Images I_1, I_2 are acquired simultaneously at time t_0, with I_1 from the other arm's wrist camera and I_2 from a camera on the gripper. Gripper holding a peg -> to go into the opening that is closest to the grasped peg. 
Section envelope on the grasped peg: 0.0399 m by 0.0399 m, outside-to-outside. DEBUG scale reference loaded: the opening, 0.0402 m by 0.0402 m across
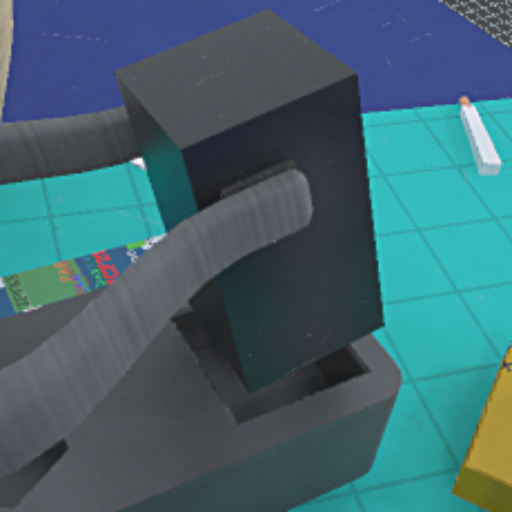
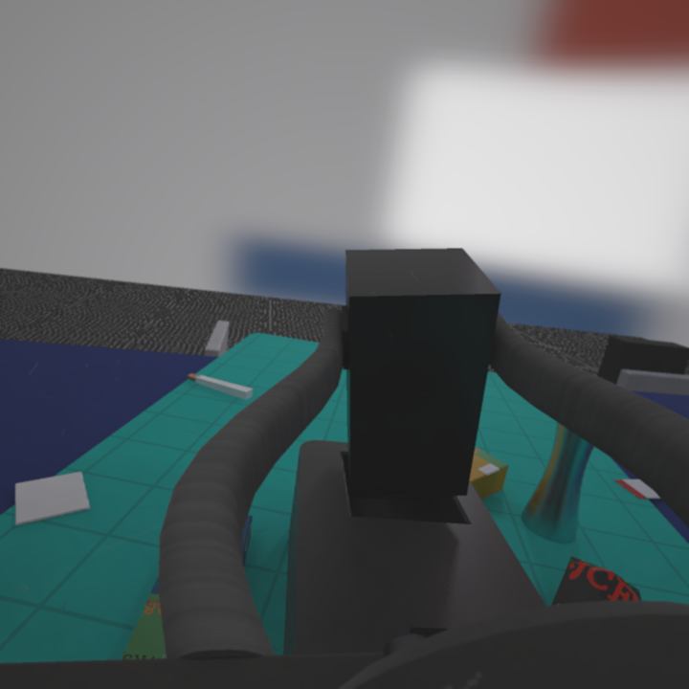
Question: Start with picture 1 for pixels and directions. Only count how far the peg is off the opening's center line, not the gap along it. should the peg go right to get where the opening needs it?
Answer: no
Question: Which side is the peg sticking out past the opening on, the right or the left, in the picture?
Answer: right
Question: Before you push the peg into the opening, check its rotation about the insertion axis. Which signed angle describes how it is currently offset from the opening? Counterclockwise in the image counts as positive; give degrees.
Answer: -3°
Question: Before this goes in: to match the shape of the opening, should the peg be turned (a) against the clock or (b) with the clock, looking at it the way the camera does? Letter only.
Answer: a
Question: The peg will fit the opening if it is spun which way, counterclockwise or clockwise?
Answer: counterclockwise
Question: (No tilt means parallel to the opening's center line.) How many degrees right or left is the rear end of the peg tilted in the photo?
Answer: 16° left.
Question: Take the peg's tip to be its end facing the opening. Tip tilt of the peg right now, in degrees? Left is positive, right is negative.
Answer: -16°
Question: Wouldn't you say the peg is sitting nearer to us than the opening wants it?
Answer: No
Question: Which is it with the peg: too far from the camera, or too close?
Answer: Too far from the camera, 2.4 mm.
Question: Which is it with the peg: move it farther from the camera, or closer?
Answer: Move it closer to the camera, 2.4 mm.
